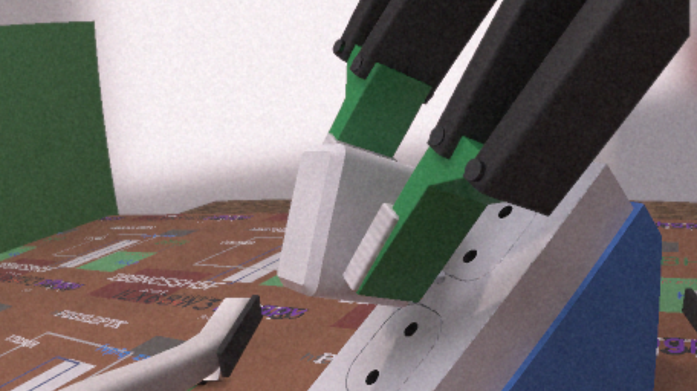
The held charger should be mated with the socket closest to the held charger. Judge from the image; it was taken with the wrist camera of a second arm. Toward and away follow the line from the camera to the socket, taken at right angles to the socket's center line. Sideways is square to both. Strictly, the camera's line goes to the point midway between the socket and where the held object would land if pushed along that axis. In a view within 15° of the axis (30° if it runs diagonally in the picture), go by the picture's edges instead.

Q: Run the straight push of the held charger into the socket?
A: Not yet. Tilt the held charger's tail end 23° right and 19° to the far side, pivoting on its leading end. Turn it 8° clockwise, as seen from its tail end. Shift the held charger 12.4 mm right and 2.0 mm to the far side. Then slide it straight in.

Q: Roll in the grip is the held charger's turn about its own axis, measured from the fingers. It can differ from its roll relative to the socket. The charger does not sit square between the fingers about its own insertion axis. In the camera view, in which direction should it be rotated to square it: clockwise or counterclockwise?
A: Clockwise

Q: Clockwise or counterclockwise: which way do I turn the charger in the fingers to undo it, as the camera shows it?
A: clockwise

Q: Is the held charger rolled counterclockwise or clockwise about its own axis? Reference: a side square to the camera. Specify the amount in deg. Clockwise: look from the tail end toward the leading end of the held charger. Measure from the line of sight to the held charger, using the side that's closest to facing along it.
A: 1° counterclockwise
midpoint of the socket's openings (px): (487, 233)
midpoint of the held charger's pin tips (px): (447, 247)
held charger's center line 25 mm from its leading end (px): (385, 233)
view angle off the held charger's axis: 46°
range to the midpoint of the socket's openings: 19.3 cm
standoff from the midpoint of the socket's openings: 7.4 mm
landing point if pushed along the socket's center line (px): (461, 262)
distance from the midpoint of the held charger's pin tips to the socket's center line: 12.6 mm
